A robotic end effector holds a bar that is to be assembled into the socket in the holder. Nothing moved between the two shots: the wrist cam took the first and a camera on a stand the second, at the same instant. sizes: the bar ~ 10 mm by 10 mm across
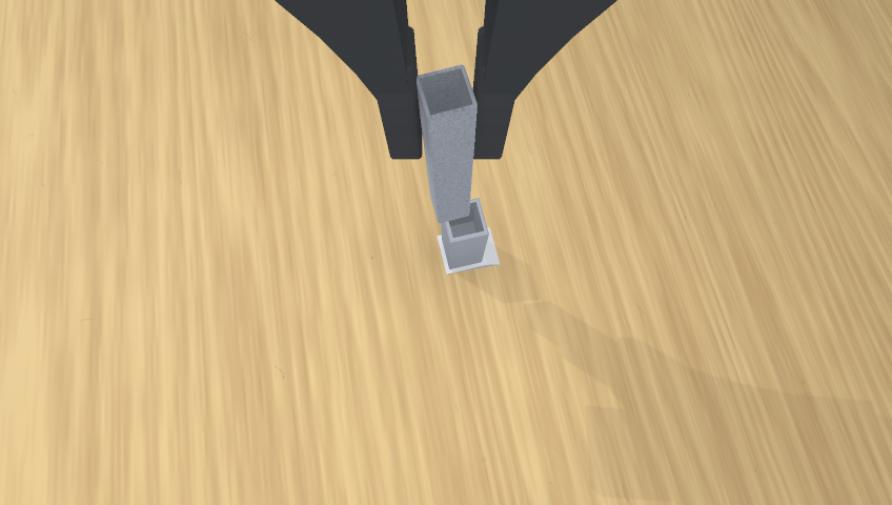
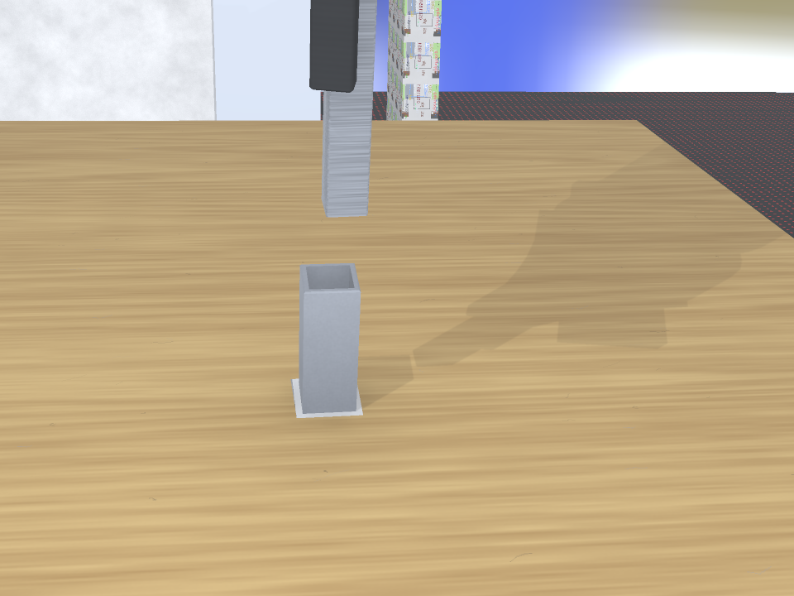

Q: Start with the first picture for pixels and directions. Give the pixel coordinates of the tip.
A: (449, 204)

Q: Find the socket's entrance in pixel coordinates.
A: (464, 219)

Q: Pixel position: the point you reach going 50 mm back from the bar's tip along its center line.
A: (446, 115)

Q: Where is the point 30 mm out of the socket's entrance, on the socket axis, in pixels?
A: (468, 184)

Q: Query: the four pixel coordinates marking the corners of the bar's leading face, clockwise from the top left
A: (429, 194), (460, 186), (469, 215), (438, 223)

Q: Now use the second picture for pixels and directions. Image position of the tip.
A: (344, 206)

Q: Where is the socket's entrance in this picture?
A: (329, 277)

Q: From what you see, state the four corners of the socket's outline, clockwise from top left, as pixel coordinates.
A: (305, 266), (349, 265), (354, 288), (309, 289)

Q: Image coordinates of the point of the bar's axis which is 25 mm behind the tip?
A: (347, 110)

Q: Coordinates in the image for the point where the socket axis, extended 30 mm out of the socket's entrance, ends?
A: (332, 170)

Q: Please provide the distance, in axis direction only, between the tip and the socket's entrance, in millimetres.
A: 23.3 mm

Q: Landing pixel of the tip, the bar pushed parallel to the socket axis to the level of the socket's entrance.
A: (341, 289)

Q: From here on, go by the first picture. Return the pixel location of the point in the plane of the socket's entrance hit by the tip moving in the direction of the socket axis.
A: (449, 229)

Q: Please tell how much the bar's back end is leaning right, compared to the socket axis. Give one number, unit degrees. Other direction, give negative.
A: -1

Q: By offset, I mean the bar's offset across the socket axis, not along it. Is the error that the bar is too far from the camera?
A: No

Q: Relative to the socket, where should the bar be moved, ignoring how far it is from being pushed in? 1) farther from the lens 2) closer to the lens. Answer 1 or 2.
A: 1

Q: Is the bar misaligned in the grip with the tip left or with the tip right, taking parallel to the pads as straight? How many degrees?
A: Right, 1°

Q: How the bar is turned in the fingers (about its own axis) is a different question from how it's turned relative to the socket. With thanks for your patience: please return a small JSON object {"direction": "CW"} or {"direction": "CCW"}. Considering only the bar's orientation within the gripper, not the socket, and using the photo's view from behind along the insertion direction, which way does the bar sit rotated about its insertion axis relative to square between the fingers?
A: {"direction": "CCW"}

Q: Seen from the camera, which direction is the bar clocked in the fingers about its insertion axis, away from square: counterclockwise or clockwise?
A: counterclockwise

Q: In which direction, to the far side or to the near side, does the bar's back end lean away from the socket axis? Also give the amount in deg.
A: 0°

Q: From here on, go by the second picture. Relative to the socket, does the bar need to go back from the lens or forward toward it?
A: Back from the lens, 6.0 mm.

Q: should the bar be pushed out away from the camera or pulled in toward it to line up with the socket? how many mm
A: pushed out away from the camera, 6.0 mm

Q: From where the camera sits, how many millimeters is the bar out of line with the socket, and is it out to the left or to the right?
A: 3.1 mm, to the right

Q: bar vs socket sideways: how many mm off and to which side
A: 3.1 mm, right
